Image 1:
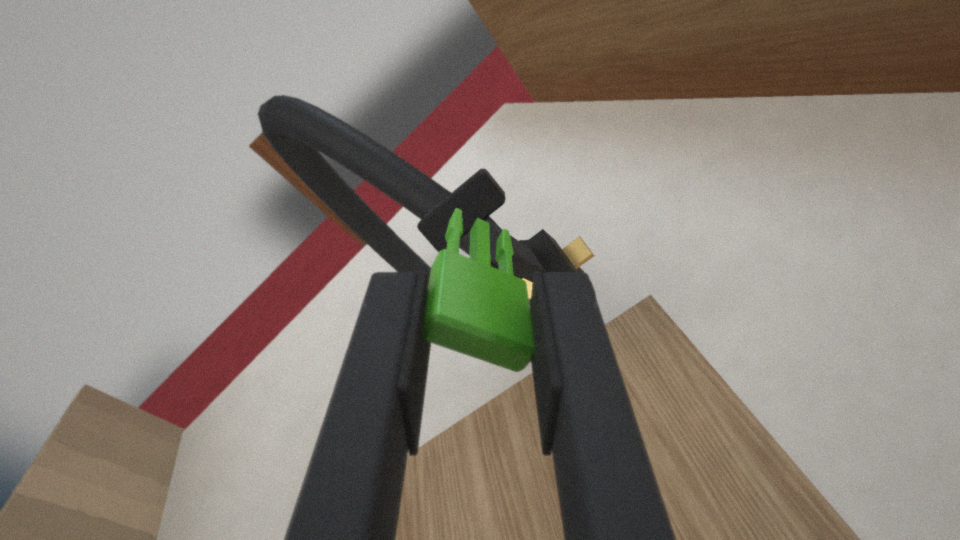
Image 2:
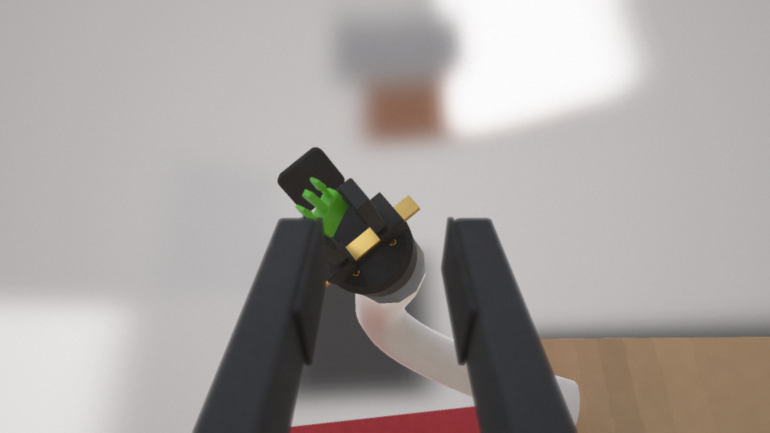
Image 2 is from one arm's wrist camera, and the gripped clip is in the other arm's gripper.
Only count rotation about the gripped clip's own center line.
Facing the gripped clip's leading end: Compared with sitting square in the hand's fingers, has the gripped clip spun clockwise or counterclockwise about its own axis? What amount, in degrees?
26° counterclockwise

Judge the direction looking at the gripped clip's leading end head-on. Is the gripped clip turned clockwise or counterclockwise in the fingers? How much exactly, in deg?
26° counterclockwise
